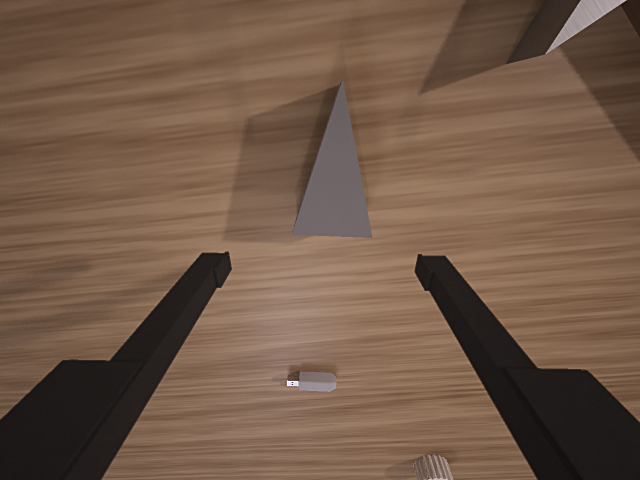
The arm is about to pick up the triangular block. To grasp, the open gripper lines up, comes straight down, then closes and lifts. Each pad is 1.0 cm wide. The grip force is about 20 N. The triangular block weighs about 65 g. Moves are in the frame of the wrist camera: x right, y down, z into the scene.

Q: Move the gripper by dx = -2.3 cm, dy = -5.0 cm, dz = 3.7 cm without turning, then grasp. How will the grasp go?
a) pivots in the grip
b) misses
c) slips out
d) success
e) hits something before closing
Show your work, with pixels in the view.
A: Open fingertips: [214, 172] and [355, 173]
Their height above the table: 2.3 cm
Way in: a finger hits the triangular block at [359, 185].
Answer: e

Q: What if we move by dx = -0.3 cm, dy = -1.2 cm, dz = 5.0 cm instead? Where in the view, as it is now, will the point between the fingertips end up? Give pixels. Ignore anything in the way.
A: [317, 236]

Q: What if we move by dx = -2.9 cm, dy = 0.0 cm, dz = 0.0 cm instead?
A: [259, 261]

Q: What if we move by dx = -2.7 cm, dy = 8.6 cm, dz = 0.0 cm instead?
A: [263, 447]

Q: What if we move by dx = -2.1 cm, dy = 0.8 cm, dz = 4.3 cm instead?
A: [289, 268]

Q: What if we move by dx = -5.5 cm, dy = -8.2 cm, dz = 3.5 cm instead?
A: [230, 118]

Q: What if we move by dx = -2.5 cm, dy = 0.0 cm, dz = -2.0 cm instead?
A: [259, 265]

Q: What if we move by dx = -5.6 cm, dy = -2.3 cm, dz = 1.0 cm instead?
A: [210, 212]

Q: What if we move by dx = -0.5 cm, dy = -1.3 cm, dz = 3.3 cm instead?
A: [313, 234]
